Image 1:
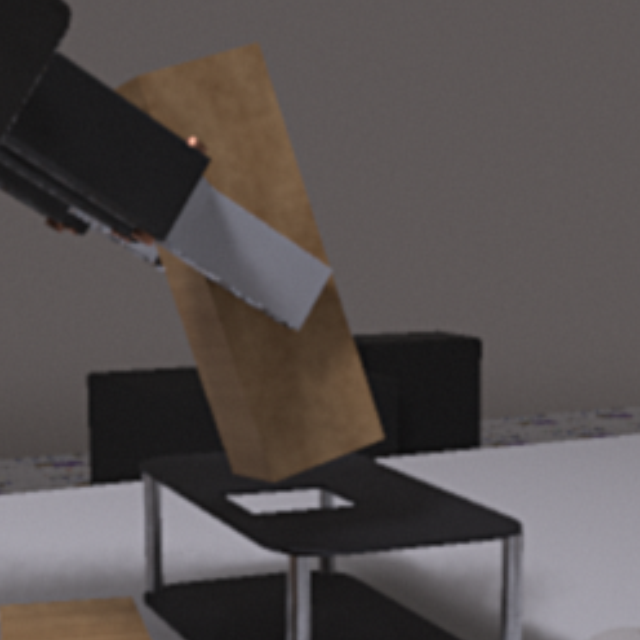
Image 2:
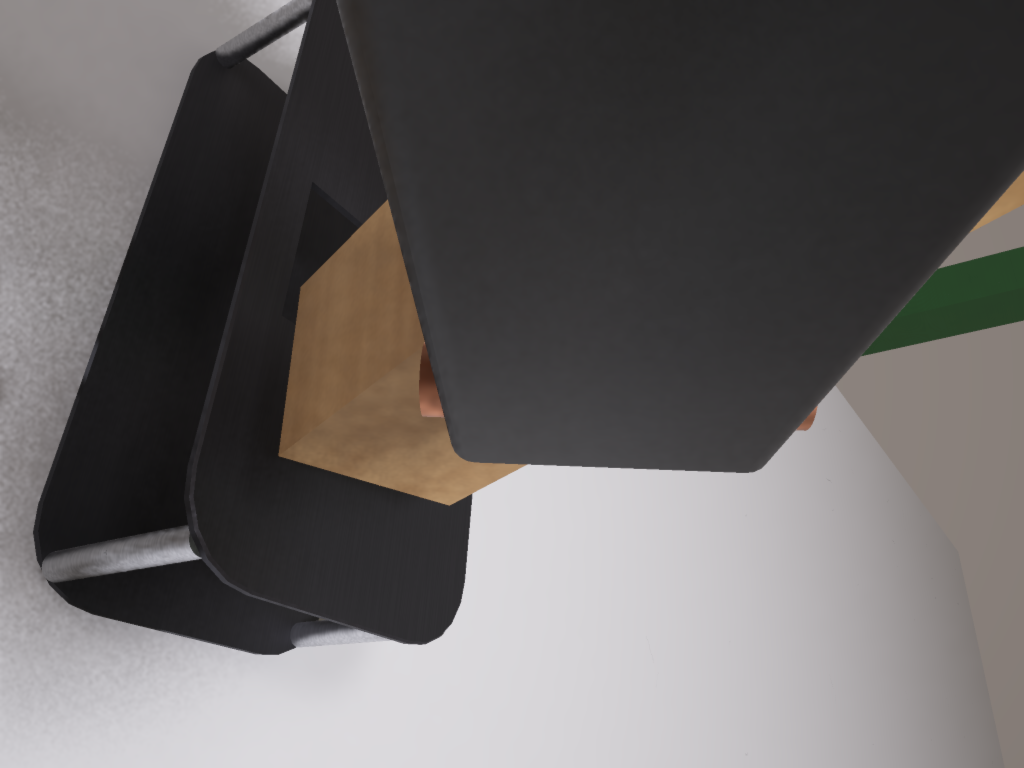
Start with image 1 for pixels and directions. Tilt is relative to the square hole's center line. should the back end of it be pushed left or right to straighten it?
right

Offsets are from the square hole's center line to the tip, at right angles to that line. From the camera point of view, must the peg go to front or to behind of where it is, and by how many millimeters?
To behind, 29.2 mm

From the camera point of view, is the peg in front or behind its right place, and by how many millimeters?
In front, 29.2 mm

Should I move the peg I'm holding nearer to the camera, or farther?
I should move it farther.

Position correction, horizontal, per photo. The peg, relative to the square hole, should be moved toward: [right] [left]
Left
